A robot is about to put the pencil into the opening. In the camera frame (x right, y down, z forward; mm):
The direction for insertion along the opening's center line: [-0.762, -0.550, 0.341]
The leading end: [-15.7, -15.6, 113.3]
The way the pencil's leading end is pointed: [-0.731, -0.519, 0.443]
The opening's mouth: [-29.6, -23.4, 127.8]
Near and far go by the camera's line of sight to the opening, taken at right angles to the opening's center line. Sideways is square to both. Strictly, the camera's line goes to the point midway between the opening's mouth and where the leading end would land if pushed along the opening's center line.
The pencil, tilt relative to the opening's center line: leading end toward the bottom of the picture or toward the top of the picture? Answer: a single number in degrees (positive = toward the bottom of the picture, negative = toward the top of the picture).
+1

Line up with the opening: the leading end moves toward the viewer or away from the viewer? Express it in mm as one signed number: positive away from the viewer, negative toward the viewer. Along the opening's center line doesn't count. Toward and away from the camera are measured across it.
+8.2

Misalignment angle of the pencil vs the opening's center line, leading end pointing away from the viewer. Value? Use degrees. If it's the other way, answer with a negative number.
+6

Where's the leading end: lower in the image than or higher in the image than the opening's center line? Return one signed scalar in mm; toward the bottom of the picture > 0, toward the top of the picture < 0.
-2.1
